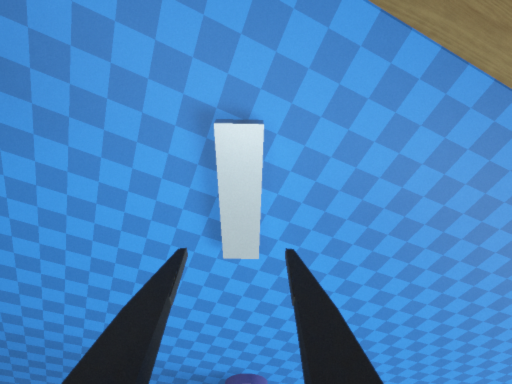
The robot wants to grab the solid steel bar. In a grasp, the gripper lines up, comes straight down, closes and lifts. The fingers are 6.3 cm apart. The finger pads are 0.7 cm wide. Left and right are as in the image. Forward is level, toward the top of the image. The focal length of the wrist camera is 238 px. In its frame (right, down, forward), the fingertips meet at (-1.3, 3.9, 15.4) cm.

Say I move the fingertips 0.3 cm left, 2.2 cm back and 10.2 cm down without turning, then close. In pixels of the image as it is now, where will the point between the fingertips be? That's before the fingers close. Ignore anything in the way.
(240, 196)

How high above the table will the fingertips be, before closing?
0.7 cm

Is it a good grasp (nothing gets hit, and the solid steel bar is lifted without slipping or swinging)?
Yes.

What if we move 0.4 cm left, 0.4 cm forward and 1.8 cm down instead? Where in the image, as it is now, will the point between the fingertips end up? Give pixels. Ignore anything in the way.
(231, 228)

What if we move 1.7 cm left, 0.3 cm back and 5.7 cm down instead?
(221, 205)

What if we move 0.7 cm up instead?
(235, 258)

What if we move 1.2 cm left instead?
(218, 251)

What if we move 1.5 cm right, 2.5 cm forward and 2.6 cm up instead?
(261, 253)

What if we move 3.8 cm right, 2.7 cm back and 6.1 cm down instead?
(282, 223)

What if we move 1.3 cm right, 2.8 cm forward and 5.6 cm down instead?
(256, 172)

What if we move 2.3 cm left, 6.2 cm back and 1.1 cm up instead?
(207, 322)
